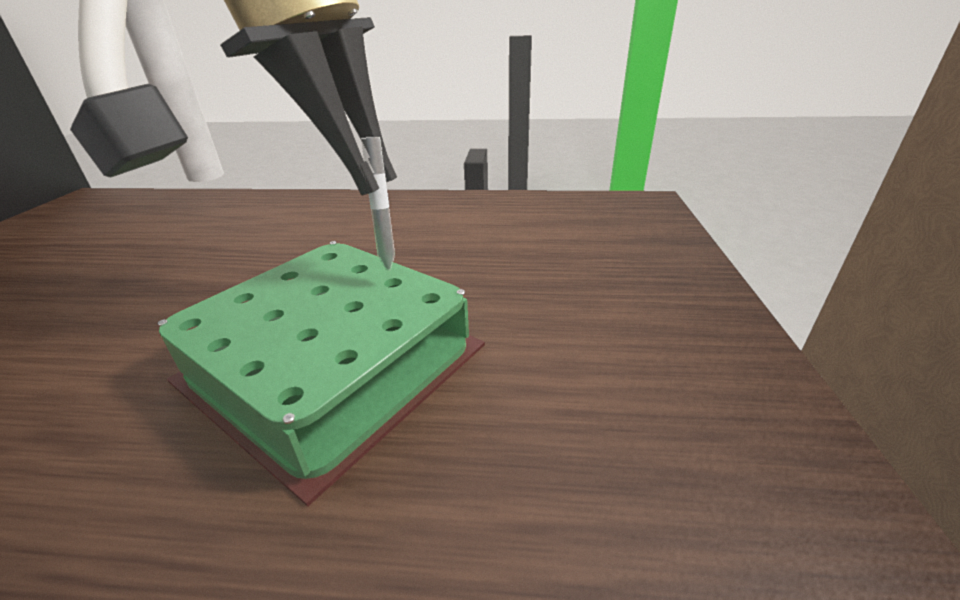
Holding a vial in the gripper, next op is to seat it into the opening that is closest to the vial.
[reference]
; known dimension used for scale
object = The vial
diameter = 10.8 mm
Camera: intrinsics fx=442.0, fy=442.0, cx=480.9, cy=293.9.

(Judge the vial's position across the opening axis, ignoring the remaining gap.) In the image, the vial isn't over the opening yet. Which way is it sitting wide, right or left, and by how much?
Left, 2 mm
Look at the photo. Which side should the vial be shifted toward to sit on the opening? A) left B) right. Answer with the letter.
B
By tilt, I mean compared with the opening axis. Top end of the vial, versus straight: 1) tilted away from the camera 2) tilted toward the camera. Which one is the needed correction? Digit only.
2
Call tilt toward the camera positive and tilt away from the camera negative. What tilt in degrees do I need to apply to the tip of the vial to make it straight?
-11°
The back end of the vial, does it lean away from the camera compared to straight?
Yes
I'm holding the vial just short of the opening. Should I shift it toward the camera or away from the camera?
I should shift it away from the camera.
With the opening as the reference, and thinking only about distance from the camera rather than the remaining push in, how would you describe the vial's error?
Closer to the camera than the target
